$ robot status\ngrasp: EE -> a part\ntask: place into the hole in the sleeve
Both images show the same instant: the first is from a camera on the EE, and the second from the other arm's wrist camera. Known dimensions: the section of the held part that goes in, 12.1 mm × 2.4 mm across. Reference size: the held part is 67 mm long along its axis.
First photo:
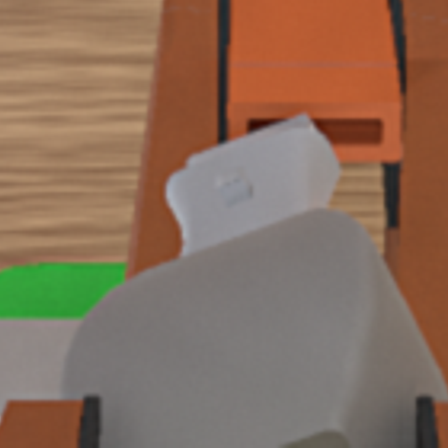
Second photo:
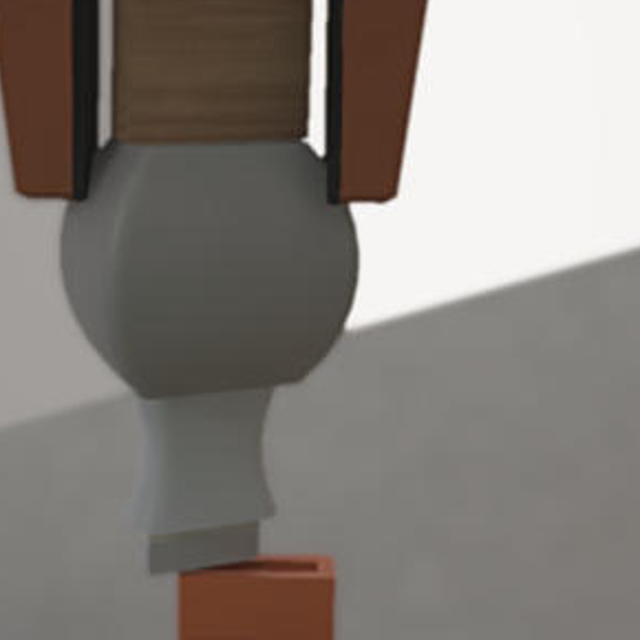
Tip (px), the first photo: (252, 144)
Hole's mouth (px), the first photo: (314, 132)
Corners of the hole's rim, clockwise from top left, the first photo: (246, 118), (383, 118), (383, 145), (246, 145)
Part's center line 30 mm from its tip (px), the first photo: (257, 382)
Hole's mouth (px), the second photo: (256, 565)
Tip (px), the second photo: (200, 562)
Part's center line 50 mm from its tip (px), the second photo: (212, 71)
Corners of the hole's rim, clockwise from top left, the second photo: (196, 559), (317, 561), (318, 571), (194, 569)
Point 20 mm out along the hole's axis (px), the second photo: (259, 372)
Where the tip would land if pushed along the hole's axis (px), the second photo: (200, 568)
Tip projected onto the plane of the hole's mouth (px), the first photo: (252, 141)
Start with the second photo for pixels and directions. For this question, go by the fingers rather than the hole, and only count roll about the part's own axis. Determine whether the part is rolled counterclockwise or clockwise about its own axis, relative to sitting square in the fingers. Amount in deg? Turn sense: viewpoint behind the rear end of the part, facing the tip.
Counterclockwise, 24 degrees
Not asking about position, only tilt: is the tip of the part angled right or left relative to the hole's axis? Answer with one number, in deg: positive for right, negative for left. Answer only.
-1
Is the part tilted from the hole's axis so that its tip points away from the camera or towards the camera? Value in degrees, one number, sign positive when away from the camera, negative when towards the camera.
4
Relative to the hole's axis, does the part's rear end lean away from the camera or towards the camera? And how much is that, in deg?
Towards, 4 degrees
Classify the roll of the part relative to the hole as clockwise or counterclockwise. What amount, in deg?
Counterclockwise, 24 degrees
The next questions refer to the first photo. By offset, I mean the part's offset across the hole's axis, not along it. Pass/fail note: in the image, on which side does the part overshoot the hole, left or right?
Left
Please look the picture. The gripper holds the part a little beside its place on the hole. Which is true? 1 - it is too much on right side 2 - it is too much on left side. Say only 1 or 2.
2
